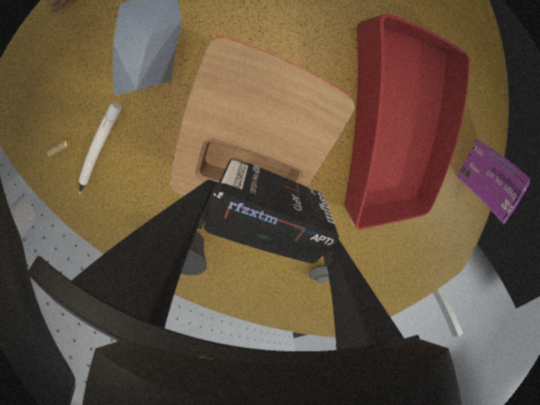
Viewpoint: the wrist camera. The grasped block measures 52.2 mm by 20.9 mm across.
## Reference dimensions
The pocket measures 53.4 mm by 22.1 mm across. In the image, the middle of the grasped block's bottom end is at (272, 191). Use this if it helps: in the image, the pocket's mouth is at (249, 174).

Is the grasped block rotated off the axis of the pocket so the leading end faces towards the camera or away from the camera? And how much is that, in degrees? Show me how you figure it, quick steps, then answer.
Leading end at (272, 191)
30 mm back along its center line: (273, 233)
If it were straight, that would be at (280, 235)
The difference has a component of 2.1 px towards the camera
At about 1.73 px/mm, that's 2.1 / 1.73 = 1.2 mm
Its back end leans asin(1.2 / 30) = 2° that way, so its leading end points away from the camera
=> away, 2°

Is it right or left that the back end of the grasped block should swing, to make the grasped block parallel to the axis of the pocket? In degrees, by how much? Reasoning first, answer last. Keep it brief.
Leading end at (272, 191)
30 mm back along its center line: (273, 233)
If it were straight, that would be at (280, 235)
The difference has a component of 6.9 px left
At about 2.58 px/mm, that's 6.9 / 2.58 = 2.7 mm
Its back end leans asin(2.7 / 30) = 5° that way, so its leading end points right
=> right, 5°

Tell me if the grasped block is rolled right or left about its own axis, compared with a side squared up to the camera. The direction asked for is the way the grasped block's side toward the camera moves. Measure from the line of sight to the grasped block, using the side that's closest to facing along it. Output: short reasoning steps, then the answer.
Across its leading end, its midline runs from (225, 174) to (314, 208)
Square to the camera, that would run from (224, 192) to (321, 191)
So it's rolled about 25° right
=> right

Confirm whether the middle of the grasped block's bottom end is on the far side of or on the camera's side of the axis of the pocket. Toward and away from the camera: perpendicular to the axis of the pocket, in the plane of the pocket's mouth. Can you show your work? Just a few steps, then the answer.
Leading end at (272, 191), pocket at (249, 174)
Gap along the axis ≈ 10.2 mm
Pushed straight in, it lands at (270, 181)
Its miss has a component of 8.8 px away from the camera
Scale that way ≈ 1.58 px/mm
Offset = 8.8 / 1.58 = 5.6 mm
=> far side

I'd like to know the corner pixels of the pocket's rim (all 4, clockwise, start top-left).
(207, 140), (302, 173), (284, 203), (197, 176)

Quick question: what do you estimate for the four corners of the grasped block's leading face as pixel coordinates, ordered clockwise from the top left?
(231, 157), (324, 194), (305, 220), (220, 189)

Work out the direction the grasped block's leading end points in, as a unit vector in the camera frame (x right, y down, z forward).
[0.00, -0.59, 0.81]

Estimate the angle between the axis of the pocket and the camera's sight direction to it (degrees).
29°

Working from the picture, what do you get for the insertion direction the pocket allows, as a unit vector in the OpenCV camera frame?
[-0.09, -0.61, 0.78]

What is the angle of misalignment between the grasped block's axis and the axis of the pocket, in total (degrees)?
6°
